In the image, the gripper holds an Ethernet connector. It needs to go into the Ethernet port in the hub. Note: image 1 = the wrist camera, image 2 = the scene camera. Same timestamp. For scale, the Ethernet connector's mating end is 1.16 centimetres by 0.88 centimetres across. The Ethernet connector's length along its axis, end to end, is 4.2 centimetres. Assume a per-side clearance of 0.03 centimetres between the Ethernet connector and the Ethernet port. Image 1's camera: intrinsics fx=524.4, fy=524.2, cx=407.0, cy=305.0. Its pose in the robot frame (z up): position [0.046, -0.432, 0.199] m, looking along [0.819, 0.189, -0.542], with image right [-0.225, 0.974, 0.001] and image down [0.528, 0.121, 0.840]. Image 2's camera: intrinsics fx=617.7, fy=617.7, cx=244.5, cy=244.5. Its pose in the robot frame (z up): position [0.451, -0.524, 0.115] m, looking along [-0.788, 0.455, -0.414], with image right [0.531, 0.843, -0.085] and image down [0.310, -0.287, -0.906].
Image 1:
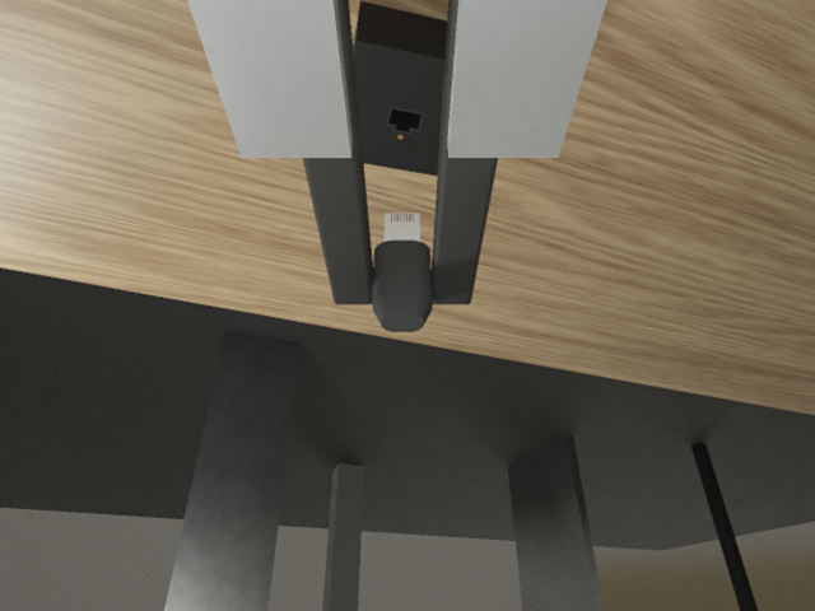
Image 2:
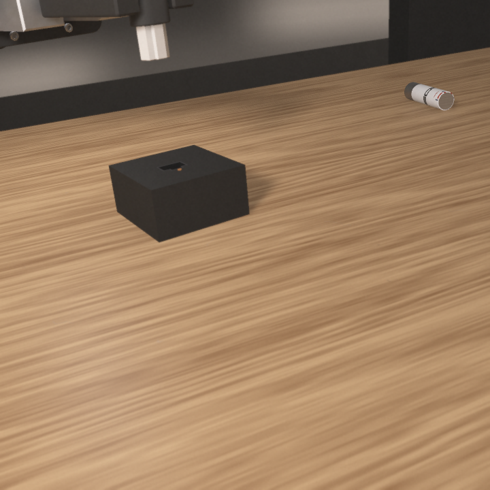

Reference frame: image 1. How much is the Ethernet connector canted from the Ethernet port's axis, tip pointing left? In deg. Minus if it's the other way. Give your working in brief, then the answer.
Tip at x=402, y=219
30 mm back along its center line: x=402, y=291
If it were straight, that would be at x=401, y=292
The difference has a component of 0.6 px right
At about 3.26 px/mm, that's 0.6 / 3.26 = 0.2 mm
Its back end leans asin(0.2 / 30) = 0° that way
Final answer: 0
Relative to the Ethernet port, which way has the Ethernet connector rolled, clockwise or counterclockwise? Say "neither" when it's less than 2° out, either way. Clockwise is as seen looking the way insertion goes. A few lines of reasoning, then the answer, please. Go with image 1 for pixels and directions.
Across its tip, its midline runs from x=385, y=219 to x=419, y=219
Matched to the Ethernet port, that would run from x=385, y=216 to x=418, y=222
So it's rolled about 13° counterclockwise
Final answer: counterclockwise
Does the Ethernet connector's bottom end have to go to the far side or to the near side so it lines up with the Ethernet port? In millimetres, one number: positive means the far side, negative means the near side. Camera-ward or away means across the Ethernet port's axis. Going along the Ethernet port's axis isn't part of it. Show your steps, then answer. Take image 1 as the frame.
Image 1: tip at x=402, y=219, Ethernet port at x=405, y=119
Image 2: tip at x=155, y=58, Ethernet port at x=172, y=166
Let g be the gap along the axis, d the offset away from image 1's camera, and s the offset to the right in image 1
s ≈ -0.9 mm
In image 1 it looks 32.0 mm out along the axis: 0.61 g + 0.79 d = 32.0
In image 2 it looks 50.0 mm out along the axis: 0.96 g - 0.23 d + 0.17 s = 50.0
Solving: g = 52.3 mm, d = 0.1 mm
Final answer: -0.1
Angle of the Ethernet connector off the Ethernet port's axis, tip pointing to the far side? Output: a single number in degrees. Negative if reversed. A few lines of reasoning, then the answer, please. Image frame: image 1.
If it were straight, the Ethernet connector would be seen about 48° from end-on
It's seen about 46° from end-on
Its back end leans 48 - 46 = 2° to the near side, so its tip points to the far side
Final answer: 2
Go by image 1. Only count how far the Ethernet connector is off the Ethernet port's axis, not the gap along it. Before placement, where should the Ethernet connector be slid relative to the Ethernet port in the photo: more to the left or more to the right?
It should be slid more to the right.
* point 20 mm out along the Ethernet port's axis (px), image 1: x=405, y=154
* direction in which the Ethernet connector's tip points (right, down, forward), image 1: [-0.01, -0.83, 0.56]
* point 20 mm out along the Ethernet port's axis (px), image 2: x=166, y=126
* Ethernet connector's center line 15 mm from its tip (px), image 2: x=150, y=24
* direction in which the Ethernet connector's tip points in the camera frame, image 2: [0.10, 0.91, 0.39]
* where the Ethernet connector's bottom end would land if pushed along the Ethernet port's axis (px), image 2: x=170, y=166
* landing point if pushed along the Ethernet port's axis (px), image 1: x=402, y=119
